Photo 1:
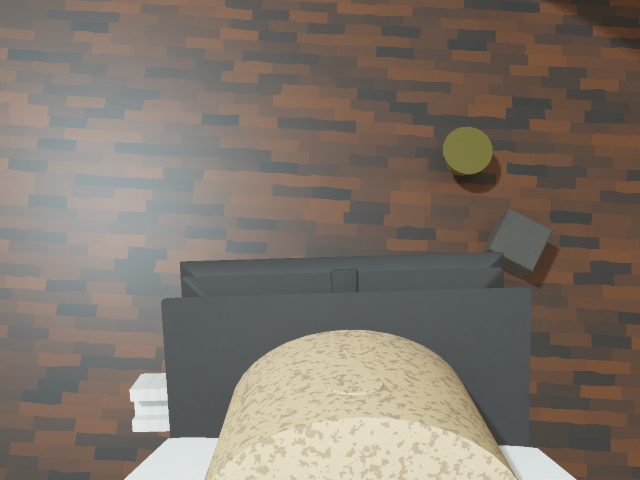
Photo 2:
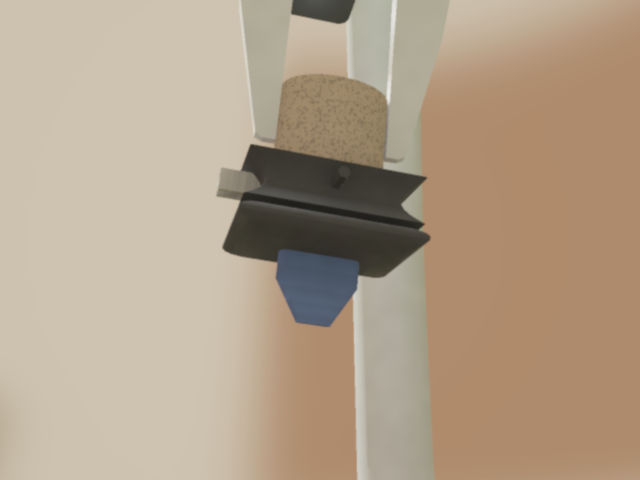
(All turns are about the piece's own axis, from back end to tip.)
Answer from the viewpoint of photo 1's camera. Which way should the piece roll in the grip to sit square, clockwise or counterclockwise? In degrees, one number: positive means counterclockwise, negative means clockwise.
-3
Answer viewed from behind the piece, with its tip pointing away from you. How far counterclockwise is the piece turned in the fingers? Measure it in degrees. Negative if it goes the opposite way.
3
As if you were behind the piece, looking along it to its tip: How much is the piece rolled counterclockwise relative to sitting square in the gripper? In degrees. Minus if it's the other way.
3
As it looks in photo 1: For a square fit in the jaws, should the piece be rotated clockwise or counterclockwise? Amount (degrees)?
Clockwise, 3 degrees
